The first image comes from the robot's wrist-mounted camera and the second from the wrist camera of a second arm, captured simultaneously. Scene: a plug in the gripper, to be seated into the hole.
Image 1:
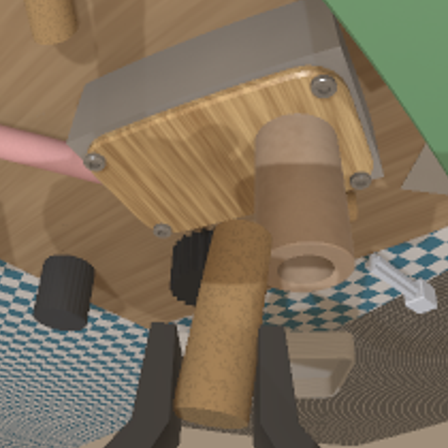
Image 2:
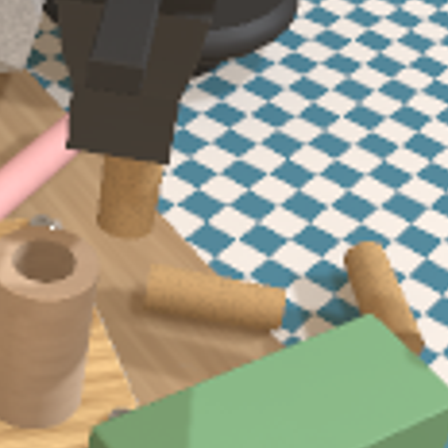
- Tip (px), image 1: [242, 236]
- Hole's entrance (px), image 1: [305, 270]
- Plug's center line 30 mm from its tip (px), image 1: [217, 374]
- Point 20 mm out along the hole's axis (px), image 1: [310, 349]
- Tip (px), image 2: [124, 224]
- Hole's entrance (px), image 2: [44, 260]
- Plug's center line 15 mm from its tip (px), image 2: [134, 164]
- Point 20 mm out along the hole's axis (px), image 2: [51, 187]
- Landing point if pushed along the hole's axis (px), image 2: [124, 227]
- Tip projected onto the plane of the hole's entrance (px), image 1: [242, 232]
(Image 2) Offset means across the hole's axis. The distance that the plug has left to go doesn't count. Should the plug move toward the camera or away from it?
toward
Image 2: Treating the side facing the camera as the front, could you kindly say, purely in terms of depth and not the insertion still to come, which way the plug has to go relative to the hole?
Toward the front
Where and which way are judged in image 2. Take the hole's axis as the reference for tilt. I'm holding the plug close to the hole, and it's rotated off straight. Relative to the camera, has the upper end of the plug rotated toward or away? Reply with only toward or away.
away
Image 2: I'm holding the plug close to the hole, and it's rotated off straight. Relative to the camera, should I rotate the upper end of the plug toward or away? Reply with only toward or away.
toward
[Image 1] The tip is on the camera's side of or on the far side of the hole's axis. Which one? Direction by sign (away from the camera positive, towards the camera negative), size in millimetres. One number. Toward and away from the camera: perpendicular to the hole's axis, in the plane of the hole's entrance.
-16.7
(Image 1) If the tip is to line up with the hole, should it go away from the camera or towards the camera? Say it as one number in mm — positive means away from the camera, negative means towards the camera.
16.7
